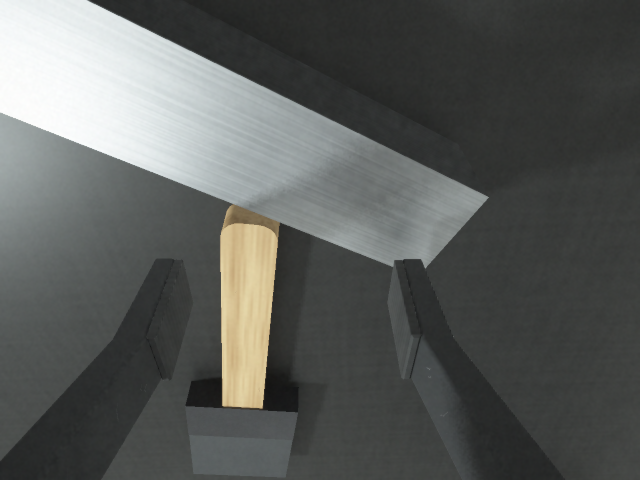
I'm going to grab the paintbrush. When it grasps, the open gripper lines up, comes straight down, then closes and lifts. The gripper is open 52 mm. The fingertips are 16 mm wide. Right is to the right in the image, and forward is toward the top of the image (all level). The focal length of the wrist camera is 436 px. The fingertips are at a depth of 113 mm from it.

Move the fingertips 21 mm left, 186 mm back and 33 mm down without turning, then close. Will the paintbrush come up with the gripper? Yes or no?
No

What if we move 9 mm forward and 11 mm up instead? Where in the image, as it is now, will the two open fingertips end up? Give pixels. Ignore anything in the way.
[171, 285] and [400, 285]

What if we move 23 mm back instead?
[203, 337] and [382, 336]
